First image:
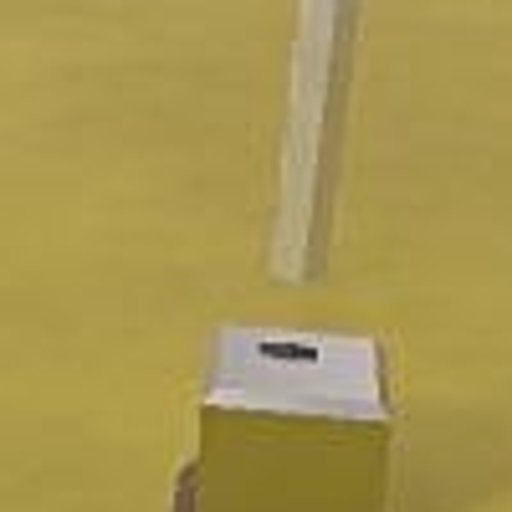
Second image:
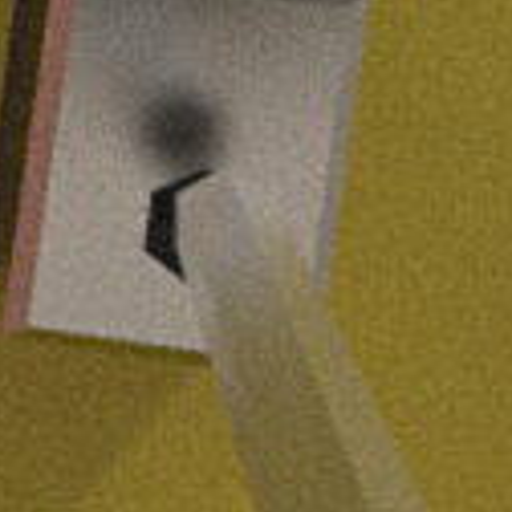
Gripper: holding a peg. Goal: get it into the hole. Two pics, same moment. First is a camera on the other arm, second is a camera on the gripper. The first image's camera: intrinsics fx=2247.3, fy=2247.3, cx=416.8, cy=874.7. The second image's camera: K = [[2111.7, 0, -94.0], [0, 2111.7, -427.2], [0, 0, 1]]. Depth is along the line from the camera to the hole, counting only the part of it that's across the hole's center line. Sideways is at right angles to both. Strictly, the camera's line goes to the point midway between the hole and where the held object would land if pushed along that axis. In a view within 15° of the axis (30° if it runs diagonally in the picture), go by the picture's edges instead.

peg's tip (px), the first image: (297, 273)
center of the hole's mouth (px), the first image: (288, 351)
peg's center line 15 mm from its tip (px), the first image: (313, 143)
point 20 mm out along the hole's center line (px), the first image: (302, 183)
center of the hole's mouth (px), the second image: (198, 228)
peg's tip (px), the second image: (226, 222)
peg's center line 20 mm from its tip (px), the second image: (268, 333)
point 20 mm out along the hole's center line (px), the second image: (245, 333)
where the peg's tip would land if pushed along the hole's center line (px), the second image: (202, 175)
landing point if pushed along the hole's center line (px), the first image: (290, 360)

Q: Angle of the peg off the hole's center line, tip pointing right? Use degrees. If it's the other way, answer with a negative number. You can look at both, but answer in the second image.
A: 2

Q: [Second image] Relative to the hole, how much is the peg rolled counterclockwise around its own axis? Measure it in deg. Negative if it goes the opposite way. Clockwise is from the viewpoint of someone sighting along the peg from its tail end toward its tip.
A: 8

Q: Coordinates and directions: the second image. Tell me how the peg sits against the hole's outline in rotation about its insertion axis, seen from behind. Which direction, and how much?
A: Counterclockwise, 8 degrees

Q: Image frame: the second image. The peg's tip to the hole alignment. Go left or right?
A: left

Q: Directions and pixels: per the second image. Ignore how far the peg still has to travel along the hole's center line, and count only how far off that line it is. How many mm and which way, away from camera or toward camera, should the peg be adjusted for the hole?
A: 3 mm away from the camera.

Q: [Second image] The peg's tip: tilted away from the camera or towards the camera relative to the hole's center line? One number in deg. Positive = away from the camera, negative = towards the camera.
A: 1
